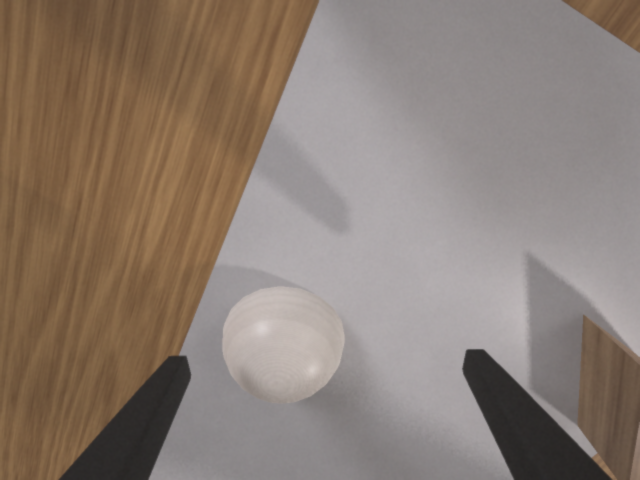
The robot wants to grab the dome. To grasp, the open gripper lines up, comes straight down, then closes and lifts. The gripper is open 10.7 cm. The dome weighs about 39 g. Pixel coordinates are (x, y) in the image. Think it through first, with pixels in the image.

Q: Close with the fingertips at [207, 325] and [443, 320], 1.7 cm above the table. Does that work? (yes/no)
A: Way in: clear.
The fingers overlap it by 1.0 cm from their tips.
They only catch its edge, so the first finger pushes it aside.
Answer: no
